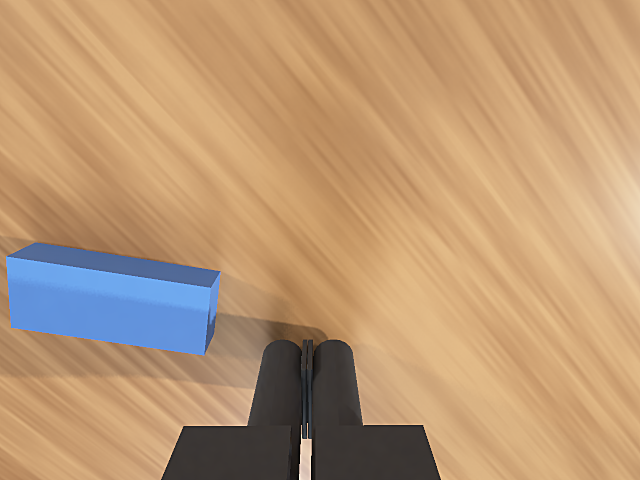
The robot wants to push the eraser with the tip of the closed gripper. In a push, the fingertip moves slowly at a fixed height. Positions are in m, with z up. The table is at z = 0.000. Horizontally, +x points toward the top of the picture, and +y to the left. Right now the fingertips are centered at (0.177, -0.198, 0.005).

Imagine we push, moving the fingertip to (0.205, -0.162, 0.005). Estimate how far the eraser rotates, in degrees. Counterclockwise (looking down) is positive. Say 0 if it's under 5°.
16

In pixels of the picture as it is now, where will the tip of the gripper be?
(178, 288)

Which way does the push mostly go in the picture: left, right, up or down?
left

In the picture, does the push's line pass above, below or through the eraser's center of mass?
Above it
